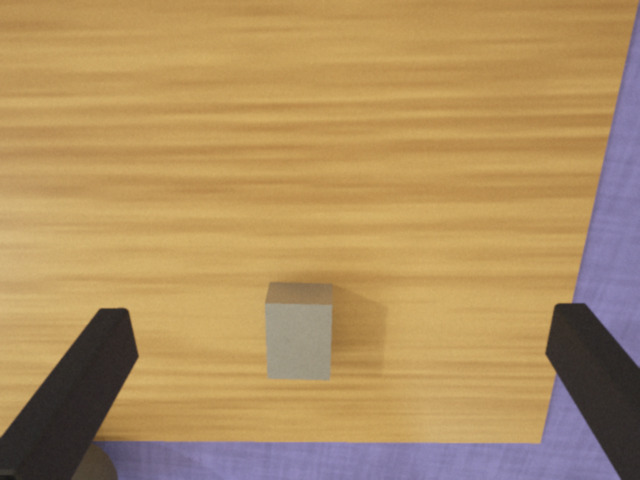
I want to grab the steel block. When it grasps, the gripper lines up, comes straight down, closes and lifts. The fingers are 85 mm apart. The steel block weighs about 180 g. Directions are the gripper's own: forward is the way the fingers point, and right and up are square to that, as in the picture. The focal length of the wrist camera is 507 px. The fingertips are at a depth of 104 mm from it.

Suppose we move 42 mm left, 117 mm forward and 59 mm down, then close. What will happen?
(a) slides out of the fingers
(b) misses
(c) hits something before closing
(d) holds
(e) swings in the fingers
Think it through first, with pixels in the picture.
Open fingertips: (158, 290) and (339, 288)
Their height above the table: 5 mm
Way in: clear.
The fingers overlap it by 14 mm from their tips.
They meet a corner or a slope.
That's too steep for friction to hold.
Answer: a
